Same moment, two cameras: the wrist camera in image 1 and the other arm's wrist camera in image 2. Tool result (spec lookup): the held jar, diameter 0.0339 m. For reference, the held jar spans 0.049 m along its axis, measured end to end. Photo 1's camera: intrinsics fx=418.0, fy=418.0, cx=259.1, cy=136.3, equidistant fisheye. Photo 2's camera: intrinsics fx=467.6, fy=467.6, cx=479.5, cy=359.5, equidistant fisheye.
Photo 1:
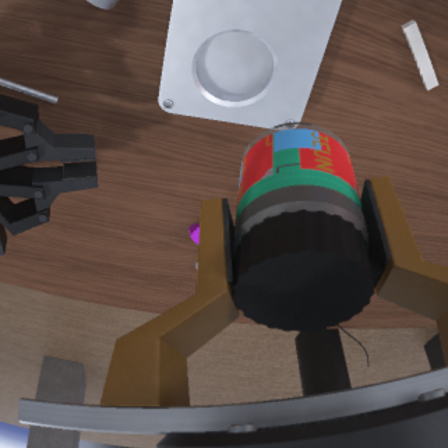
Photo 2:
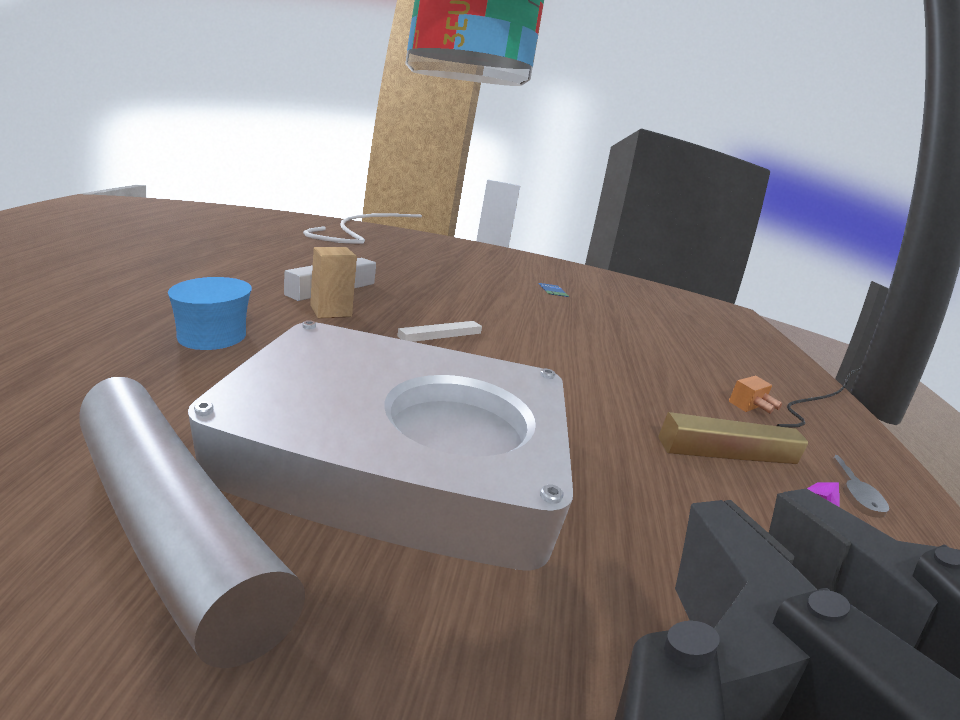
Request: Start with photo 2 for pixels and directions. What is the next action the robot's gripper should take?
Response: Swing the held jar's rear end 6° away from the camera, pivoting on its leading end. Move the held jar 14 mm right and 15 mm towards the camera. Then slide it straight in.
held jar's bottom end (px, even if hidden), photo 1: (295, 165)
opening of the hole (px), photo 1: (235, 69)
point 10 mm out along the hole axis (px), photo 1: (235, 79)
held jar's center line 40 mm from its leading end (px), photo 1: (302, 265)
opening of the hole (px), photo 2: (460, 410)
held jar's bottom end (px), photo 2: (467, 77)
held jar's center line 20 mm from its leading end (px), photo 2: (477, 9)
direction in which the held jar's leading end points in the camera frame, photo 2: [-0.14, 0.85, 0.50]
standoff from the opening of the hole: 91 mm
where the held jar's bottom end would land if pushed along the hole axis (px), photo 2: (419, 380)
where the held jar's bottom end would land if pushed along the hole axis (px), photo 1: (267, 47)
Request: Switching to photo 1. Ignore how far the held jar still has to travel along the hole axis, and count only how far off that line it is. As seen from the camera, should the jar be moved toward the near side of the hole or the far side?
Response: far
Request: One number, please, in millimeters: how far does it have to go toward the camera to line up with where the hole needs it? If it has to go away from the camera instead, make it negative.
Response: -10 mm
